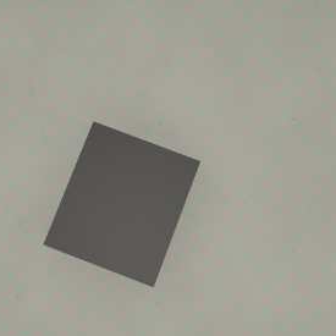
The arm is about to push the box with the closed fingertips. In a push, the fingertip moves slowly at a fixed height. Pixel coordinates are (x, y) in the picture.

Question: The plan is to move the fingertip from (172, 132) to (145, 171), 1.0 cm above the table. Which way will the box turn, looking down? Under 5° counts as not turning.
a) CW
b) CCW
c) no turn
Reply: c
